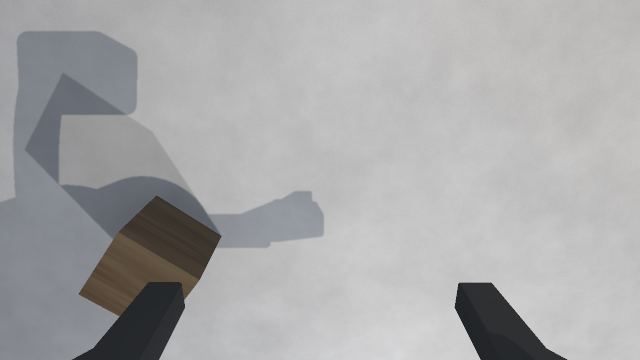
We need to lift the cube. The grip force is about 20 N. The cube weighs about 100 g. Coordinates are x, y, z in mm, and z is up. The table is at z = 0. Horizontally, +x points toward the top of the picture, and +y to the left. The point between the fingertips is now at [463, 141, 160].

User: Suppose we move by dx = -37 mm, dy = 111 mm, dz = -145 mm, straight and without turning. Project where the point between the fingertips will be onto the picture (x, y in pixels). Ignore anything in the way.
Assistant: [158, 204]

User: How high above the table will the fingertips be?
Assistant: 14 mm

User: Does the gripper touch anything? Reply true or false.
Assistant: false

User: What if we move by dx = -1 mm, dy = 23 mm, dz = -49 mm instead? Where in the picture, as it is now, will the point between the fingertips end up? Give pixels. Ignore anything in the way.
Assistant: [265, 222]

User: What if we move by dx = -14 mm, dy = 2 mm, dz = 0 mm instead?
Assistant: [314, 333]

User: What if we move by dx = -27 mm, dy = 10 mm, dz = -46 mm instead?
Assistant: [296, 279]

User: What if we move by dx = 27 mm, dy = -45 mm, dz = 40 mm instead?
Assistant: [586, 314]

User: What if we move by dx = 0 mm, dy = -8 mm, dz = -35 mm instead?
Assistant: [342, 236]

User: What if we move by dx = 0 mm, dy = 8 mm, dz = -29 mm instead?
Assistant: [298, 244]
